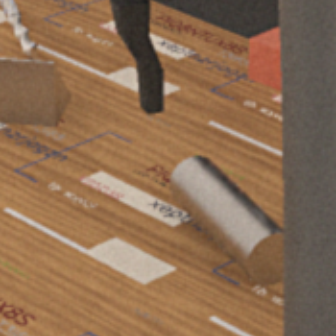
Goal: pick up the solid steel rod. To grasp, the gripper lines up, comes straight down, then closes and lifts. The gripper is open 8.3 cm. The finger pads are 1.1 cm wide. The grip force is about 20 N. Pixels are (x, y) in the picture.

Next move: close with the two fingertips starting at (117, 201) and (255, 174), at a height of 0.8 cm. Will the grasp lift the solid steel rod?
No.
